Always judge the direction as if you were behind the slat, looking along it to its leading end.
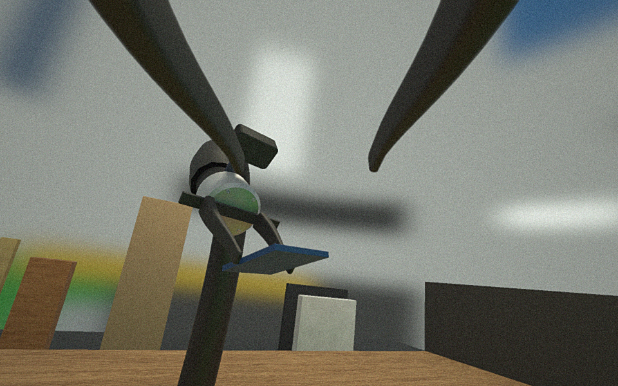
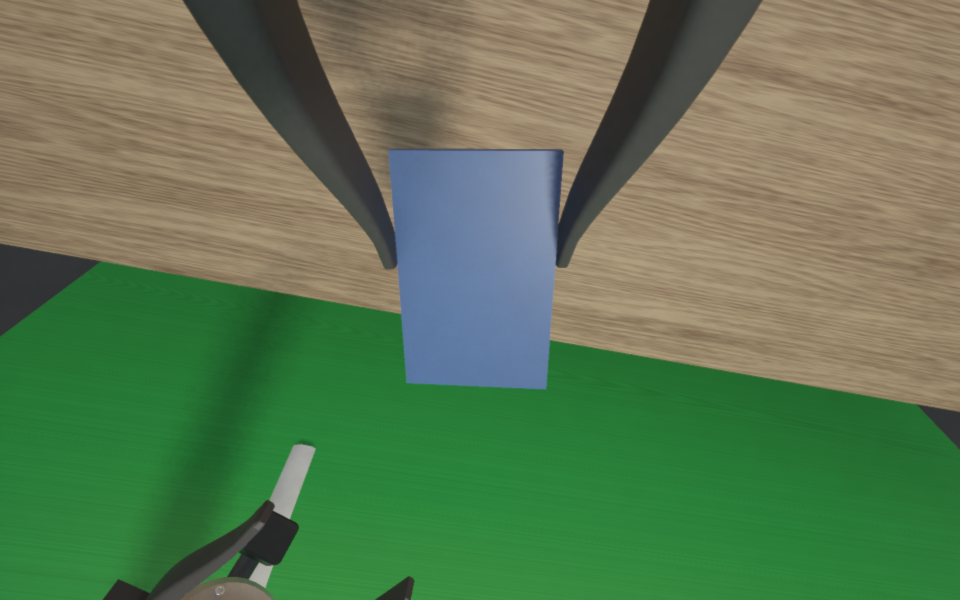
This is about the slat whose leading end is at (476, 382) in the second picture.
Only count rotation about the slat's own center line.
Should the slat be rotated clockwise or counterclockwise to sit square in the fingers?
counterclockwise
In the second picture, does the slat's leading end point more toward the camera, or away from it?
away
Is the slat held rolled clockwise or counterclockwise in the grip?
clockwise
